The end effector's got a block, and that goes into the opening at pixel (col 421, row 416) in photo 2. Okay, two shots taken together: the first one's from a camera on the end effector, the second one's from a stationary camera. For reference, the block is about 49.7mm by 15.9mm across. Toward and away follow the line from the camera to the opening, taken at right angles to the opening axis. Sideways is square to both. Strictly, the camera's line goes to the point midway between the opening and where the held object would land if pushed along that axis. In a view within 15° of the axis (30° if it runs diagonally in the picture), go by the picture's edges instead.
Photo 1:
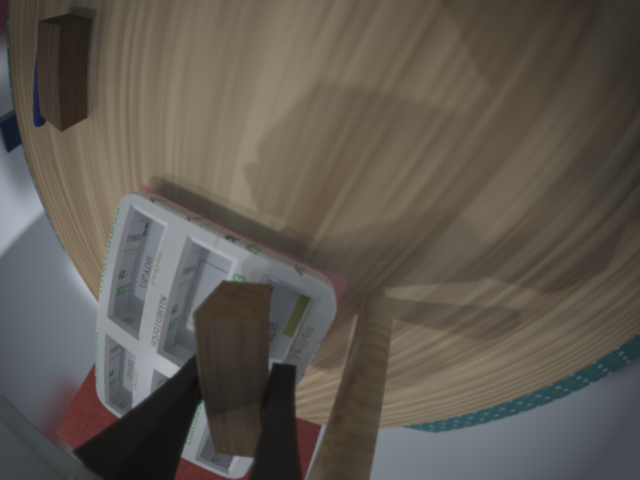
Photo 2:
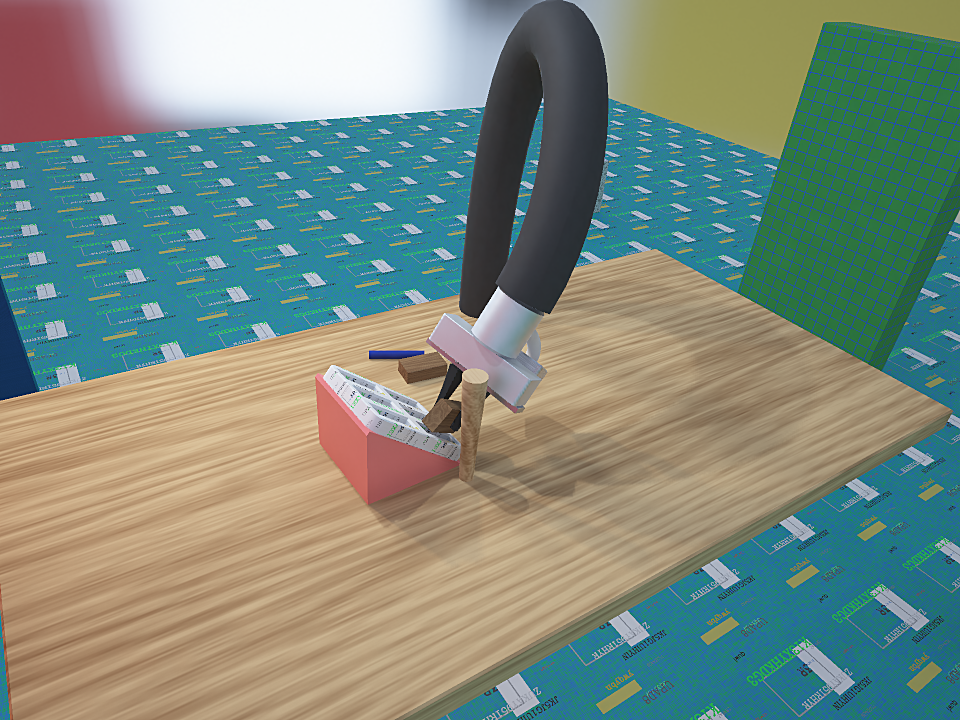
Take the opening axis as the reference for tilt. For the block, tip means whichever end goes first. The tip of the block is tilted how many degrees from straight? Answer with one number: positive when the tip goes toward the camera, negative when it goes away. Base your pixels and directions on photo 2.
-4°
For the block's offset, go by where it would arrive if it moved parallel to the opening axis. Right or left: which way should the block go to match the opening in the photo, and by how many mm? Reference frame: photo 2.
Left, 18.8 mm
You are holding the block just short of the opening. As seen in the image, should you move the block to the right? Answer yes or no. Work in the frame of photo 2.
No
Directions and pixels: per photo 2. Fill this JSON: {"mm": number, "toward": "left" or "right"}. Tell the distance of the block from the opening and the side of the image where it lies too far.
{"mm": 18.8, "toward": "right"}
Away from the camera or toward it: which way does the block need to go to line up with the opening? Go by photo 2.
away
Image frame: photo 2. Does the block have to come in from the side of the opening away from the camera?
No
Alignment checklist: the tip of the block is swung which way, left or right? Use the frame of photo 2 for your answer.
left
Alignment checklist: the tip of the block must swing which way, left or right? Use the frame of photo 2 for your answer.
right
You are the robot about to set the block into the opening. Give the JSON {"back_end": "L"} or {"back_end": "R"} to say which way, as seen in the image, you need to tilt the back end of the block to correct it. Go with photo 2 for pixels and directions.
{"back_end": "L"}
